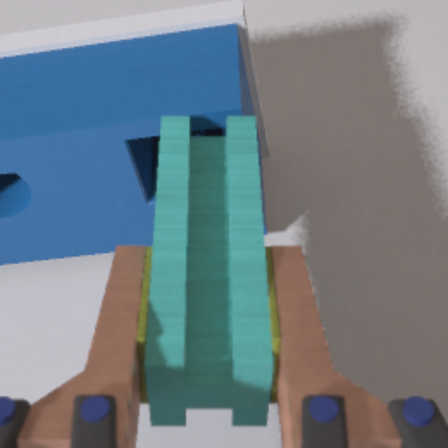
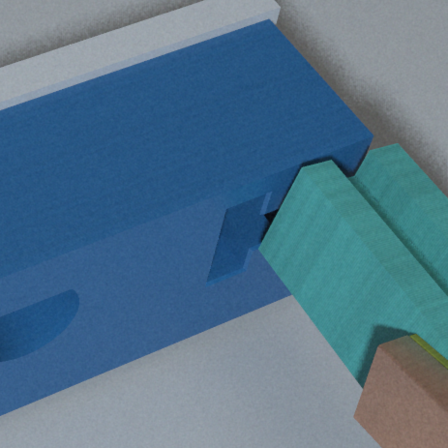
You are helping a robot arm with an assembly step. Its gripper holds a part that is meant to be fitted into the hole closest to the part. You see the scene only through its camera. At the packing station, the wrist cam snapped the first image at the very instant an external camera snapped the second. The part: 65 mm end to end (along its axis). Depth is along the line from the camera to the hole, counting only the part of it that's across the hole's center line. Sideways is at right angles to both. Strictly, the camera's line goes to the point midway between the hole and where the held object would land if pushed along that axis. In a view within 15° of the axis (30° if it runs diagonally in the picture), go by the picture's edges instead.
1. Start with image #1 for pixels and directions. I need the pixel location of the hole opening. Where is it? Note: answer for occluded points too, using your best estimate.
(183, 168)

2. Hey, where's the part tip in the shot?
(208, 149)

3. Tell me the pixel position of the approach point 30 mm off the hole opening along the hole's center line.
(180, 261)

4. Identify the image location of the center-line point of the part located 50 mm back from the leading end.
(208, 325)

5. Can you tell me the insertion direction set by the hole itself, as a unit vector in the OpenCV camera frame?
[0.00, -0.64, 0.77]

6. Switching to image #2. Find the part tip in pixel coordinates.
(326, 197)

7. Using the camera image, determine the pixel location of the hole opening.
(271, 227)

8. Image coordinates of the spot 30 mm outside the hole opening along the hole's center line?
(361, 345)

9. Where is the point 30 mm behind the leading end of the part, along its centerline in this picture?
(424, 316)

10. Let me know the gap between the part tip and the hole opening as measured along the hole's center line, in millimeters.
3.1 mm

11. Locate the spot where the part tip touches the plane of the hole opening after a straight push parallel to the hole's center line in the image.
(317, 186)

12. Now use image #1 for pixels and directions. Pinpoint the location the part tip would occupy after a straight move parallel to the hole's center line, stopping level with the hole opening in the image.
(208, 141)

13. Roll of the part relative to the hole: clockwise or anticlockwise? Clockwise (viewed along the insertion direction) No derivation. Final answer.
clockwise

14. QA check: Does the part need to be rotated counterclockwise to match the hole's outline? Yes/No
Yes

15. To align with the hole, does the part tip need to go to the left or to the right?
left

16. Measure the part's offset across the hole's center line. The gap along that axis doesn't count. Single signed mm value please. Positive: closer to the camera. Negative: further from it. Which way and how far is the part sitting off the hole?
10.4

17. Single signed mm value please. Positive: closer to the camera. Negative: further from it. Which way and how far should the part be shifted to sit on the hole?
-10.4

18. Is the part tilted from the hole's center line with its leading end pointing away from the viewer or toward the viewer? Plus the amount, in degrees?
0°
